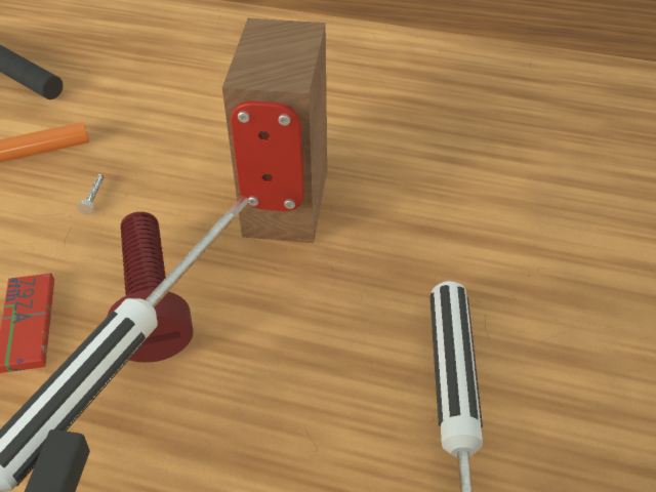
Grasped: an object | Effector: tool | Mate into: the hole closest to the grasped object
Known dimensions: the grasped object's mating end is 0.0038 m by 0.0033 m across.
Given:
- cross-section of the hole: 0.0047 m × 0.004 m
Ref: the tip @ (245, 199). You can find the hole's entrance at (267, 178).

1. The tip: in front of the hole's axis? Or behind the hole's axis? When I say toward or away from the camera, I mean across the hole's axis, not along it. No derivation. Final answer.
behind

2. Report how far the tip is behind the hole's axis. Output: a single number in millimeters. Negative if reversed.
2
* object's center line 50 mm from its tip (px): (164, 287)

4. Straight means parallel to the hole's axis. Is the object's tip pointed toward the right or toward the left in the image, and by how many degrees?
Toward the right, 21.4°

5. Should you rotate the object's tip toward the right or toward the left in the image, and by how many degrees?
Toward the left, 21.4°
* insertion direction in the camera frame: [0.12, -0.73, 0.67]
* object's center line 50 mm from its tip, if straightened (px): (215, 301)
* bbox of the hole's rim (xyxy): [262, 174, 273, 182]

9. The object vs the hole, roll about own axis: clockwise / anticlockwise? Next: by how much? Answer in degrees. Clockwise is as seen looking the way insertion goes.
Can't tell exactly from this view: probably between 14.0° clockwise and 20.0° anticlockwise. A closer look or another angle would help.
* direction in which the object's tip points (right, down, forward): [0.49, -0.64, 0.59]
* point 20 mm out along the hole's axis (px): (258, 214)

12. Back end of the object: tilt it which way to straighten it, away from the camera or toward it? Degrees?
Toward the camera, 6.0°

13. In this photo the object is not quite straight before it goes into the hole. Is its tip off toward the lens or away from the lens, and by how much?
Toward the lens, 6.0°
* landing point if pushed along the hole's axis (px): (251, 177)
